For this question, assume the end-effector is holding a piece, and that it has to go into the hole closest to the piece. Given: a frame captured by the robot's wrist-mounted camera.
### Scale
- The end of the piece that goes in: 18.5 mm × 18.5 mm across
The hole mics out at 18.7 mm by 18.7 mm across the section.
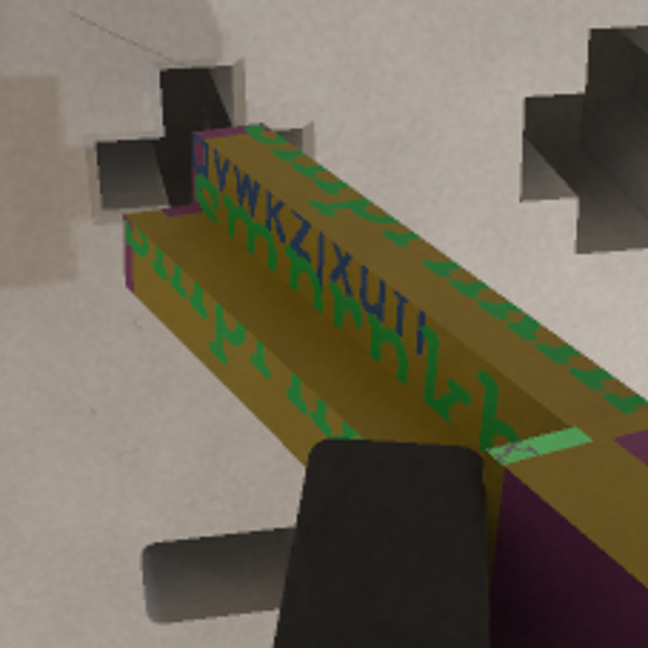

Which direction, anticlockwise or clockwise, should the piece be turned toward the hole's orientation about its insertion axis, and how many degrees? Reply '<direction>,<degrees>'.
anticlockwise,3

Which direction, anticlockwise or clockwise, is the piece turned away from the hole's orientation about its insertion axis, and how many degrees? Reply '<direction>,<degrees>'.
clockwise,3

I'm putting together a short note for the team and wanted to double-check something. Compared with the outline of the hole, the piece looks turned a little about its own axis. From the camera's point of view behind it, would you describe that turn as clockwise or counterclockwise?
Clockwise

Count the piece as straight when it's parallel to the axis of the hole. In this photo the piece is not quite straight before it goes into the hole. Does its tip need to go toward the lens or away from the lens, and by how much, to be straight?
Away from the lens, 8°

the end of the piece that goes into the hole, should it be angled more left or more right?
right
